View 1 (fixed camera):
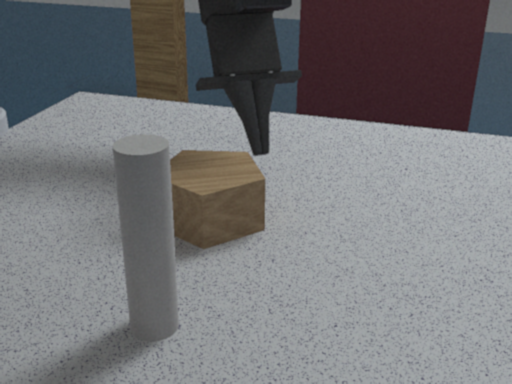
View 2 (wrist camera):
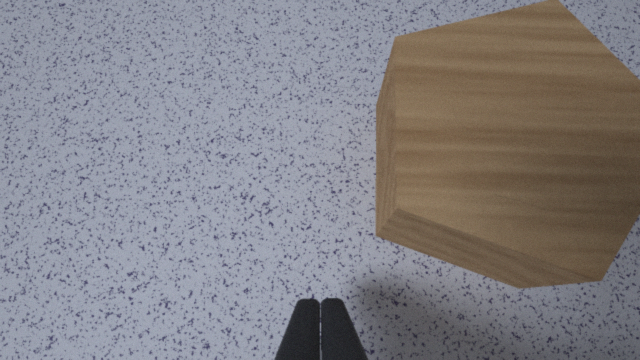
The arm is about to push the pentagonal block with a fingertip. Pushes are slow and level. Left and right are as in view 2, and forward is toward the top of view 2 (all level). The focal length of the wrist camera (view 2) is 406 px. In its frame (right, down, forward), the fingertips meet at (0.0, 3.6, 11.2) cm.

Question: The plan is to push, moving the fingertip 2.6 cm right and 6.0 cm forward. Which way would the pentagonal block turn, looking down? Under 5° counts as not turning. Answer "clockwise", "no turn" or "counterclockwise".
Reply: clockwise

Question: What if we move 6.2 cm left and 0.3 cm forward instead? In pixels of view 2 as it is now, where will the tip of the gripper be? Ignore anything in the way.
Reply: (96, 299)

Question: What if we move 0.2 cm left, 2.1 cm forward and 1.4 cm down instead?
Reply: (312, 242)
